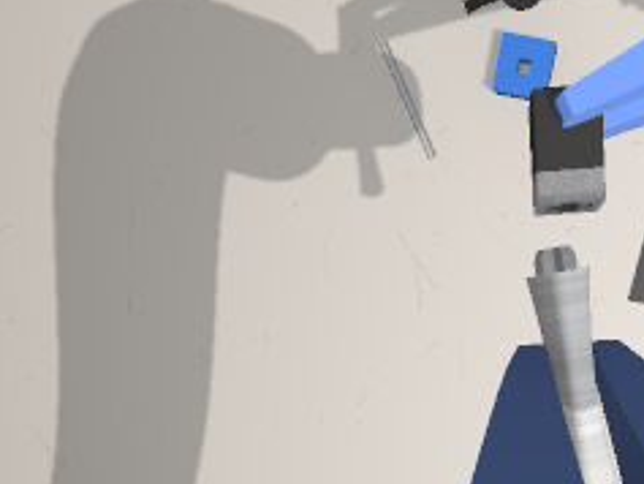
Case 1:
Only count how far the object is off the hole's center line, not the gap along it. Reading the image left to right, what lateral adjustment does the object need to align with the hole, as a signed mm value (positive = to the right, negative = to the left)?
+3.7 mm
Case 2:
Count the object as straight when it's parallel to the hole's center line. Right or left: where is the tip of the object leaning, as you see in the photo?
left
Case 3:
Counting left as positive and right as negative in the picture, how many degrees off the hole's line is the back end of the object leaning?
-6°
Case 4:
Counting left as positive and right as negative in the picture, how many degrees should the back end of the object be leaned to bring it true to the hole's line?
6°
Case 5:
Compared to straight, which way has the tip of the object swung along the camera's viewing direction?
Toward the camera
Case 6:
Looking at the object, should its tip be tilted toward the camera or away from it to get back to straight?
away
